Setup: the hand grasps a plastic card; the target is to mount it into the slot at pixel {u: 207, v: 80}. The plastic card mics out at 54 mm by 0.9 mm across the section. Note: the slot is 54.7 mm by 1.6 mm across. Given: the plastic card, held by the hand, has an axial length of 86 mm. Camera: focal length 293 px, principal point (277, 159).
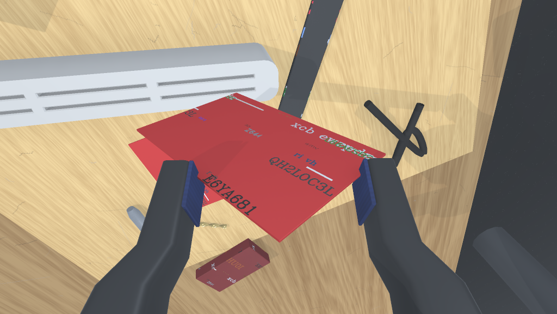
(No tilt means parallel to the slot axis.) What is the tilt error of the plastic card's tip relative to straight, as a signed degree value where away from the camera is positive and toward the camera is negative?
+7°
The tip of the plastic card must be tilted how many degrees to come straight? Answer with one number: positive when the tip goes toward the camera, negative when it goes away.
+7°
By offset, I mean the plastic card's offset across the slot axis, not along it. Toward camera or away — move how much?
1 mm toward the camera.
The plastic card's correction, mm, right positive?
8 mm
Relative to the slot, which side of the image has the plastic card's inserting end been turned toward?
Left
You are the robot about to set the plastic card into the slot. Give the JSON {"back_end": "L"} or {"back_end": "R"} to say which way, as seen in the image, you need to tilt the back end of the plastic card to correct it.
{"back_end": "L"}
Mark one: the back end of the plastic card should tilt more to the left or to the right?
left
